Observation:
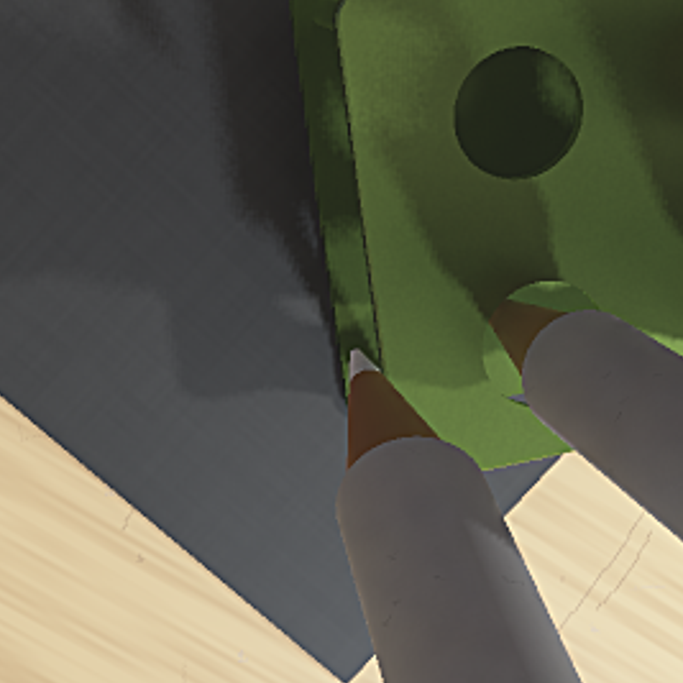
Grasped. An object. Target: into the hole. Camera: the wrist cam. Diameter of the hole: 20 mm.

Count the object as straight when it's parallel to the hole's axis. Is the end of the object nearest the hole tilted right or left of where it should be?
right
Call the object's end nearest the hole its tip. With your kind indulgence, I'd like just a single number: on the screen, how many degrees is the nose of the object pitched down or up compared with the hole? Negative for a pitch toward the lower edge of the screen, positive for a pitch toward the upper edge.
+10°
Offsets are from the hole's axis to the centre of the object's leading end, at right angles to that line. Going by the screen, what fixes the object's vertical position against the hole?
Bring it higher
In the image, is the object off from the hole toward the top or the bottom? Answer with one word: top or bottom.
bottom
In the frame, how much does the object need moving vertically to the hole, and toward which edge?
35.0 mm, toward the top edge
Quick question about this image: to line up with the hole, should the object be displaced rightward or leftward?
It should be displaced rightward.
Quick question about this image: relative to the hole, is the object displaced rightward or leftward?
It's displaced leftward.
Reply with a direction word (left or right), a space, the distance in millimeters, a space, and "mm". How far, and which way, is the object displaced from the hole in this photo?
left 24.5 mm
